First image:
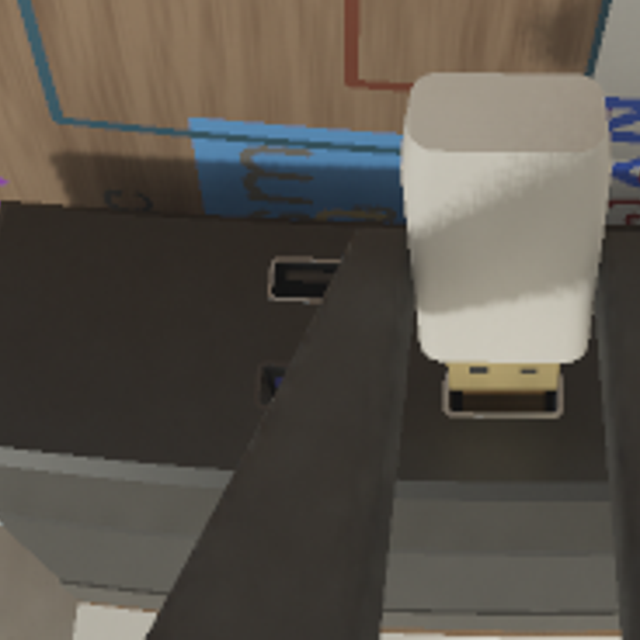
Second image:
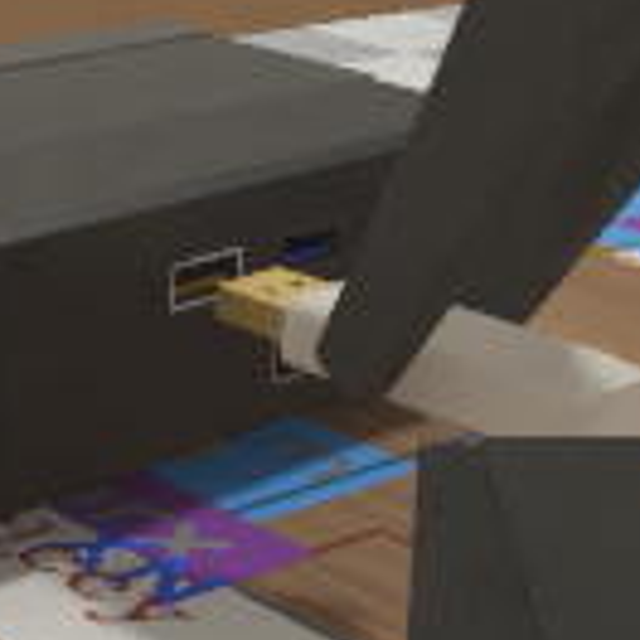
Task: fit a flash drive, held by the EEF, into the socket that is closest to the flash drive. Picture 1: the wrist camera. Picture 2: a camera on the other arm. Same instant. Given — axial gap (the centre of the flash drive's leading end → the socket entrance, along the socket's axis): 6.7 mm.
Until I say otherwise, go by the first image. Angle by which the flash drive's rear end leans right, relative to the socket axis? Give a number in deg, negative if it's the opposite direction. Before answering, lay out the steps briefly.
Leading end at [503, 372]
50 mm back along its center line: [506, 133]
If it were straight, that would be at [506, 132]
The difference has a component of 0.0 px left
At about 12.31 px/mm, that's 0.0 / 12.31 = 0.0 mm
Its rear end leans asin(0.0 / 50) = 0° that way
Final answer: 0
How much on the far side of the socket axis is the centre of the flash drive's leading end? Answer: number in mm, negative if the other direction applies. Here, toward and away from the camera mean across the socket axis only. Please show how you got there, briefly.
The first image: leading end at [503, 372], socket at [503, 393]
The second image: leading end at [246, 292], socket at [206, 279]
Let g be the gap along the axis, d the offset away from the first image's camera, and s the offset to the right in the first image
s ≈ 0.0 mm
In the first image it looks 2.5 mm out along the axis: 0.38 g + 0.93 d = 2.5
In the second image it looks 5.3 mm out along the axis: 0.8 g + 0.23 d - 0.56 s = 5.3
Solving: g = 6.6 mm, d = 0.0 mm
Final answer: 0.0
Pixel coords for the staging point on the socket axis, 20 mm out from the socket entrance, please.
[504, 322]
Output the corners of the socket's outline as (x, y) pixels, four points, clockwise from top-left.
[450, 373], [557, 374], [557, 413], [448, 412]
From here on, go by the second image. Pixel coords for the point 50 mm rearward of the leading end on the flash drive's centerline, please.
[596, 411]
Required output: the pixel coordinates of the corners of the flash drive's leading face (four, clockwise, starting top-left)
[217, 284], [278, 266], [275, 300], [214, 319]
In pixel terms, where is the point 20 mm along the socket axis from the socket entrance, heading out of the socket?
[331, 321]
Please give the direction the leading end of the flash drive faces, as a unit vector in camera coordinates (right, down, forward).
[-0.71, -0.14, 0.69]
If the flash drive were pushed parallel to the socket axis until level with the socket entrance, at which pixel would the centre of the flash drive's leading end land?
[206, 278]
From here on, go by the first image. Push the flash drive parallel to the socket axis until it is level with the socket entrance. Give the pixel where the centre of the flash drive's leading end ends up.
[503, 394]
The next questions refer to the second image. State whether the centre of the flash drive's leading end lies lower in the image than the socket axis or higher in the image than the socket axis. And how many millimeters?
0.0 mm
